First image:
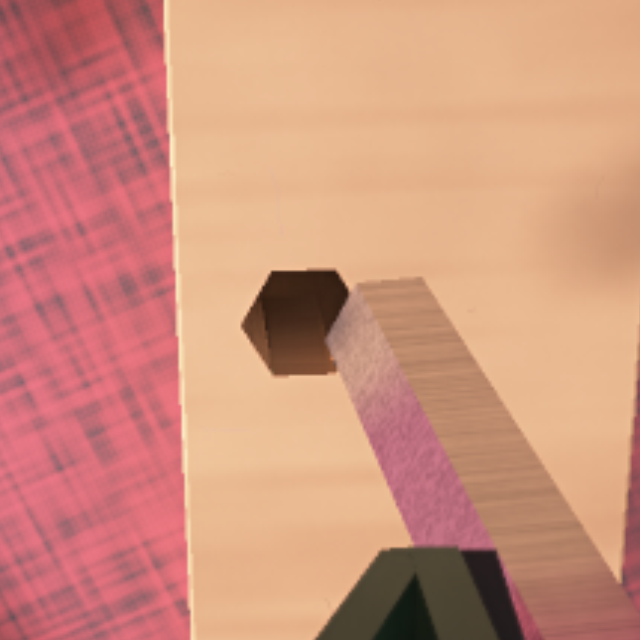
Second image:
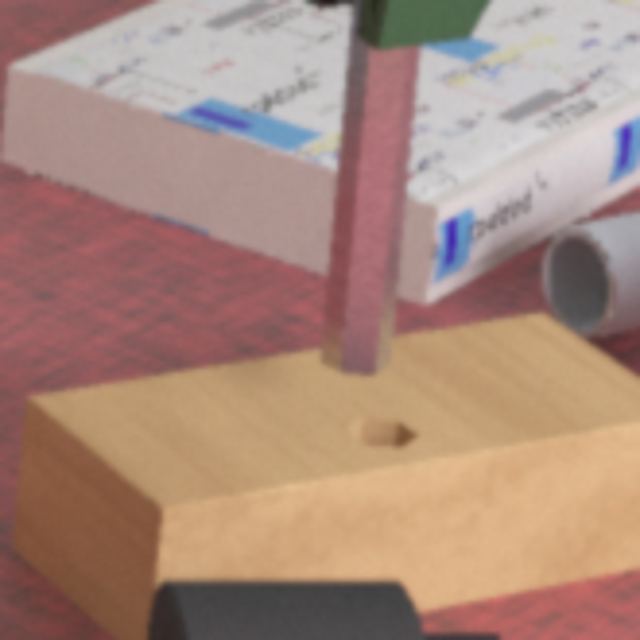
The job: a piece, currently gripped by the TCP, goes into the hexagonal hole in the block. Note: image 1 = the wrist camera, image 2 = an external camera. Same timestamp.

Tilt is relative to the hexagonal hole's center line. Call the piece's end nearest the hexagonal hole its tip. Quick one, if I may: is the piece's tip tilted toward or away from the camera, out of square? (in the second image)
Toward
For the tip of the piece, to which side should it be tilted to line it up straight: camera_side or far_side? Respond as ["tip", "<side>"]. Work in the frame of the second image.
["tip", "far_side"]
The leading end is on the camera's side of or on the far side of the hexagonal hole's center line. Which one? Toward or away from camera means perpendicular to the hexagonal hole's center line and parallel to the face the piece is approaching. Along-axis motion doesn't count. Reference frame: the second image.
far side
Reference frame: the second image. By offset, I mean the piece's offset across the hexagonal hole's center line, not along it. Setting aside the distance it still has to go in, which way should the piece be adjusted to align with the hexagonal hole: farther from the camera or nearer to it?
Nearer
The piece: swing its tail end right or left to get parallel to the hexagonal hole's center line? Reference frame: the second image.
right
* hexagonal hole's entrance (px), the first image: (304, 323)
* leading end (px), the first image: (389, 332)
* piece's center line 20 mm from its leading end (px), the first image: (444, 434)
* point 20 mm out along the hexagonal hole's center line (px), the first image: (324, 416)
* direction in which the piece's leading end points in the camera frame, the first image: [-0.11, -0.42, 0.90]
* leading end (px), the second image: (355, 364)
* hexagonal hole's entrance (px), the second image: (382, 432)
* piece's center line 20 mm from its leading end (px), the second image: (367, 234)
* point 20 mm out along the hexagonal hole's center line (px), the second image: (399, 306)
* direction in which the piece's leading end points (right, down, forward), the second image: [-0.05, 0.89, 0.45]
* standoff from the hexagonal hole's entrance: 8.5 mm
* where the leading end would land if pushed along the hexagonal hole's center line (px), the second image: (348, 417)
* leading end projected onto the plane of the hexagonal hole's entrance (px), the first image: (377, 297)
